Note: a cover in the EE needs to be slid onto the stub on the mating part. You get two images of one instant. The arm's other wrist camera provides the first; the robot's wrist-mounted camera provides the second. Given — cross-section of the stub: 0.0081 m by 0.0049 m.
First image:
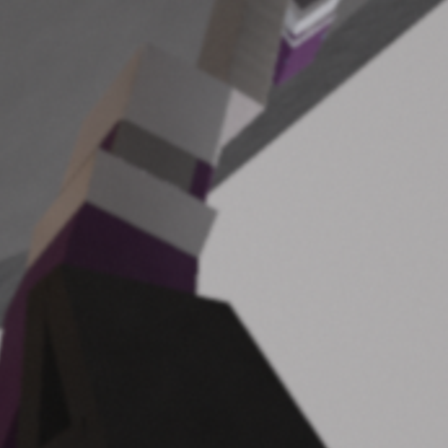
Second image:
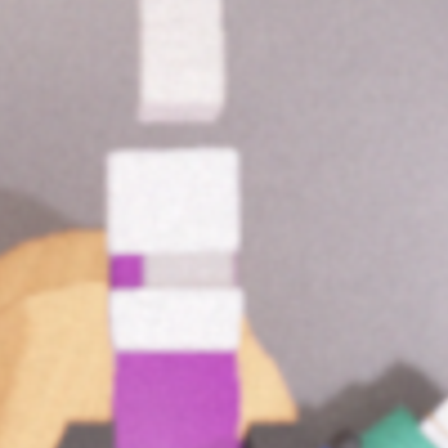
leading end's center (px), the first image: [156, 106]
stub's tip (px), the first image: [220, 118]
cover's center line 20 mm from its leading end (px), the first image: [112, 254]
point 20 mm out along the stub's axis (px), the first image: [182, 265]
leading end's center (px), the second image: [168, 169]
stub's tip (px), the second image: [179, 111]
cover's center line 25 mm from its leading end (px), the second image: [172, 393]
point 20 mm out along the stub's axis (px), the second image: [182, 299]
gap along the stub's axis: 3 mm
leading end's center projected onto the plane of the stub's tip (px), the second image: [168, 140]
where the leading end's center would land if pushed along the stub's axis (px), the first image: [163, 83]
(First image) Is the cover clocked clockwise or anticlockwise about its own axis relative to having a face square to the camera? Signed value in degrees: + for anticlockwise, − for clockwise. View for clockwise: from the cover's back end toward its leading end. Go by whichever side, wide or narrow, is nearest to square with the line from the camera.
-18
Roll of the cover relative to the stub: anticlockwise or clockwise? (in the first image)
anticlockwise
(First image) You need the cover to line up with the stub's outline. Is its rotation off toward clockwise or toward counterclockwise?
It's off toward counterclockwise.
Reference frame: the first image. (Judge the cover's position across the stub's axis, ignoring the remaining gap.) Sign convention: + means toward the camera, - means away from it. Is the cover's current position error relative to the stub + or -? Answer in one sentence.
The error is +.
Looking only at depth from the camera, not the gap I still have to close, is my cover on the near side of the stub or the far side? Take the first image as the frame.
It's on the near side.
